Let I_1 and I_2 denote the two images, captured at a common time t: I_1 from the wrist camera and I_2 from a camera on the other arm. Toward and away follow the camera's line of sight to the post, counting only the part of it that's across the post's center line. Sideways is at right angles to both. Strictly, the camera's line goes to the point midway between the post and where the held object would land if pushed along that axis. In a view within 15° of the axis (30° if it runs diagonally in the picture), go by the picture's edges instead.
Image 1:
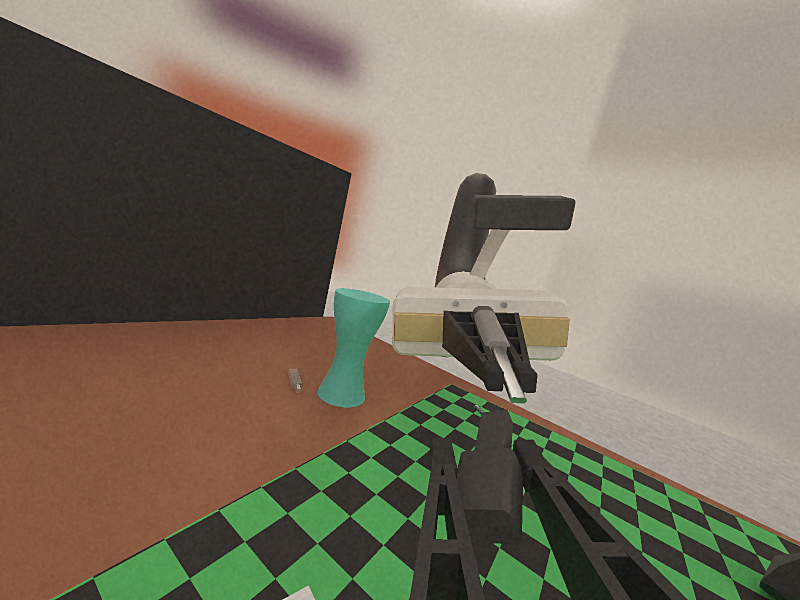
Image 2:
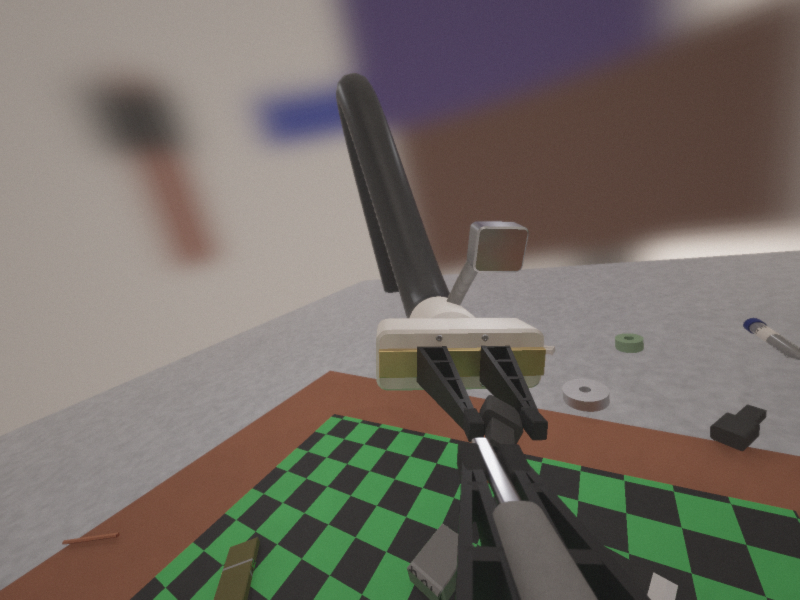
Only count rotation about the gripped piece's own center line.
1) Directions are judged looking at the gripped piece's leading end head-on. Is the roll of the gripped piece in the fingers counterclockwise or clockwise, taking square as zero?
Clockwise

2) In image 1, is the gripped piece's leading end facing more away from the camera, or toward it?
Away

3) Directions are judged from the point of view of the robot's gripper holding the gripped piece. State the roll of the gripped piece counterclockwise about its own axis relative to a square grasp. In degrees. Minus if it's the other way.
26

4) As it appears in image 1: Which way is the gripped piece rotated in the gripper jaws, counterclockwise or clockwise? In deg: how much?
Counterclockwise, 26°
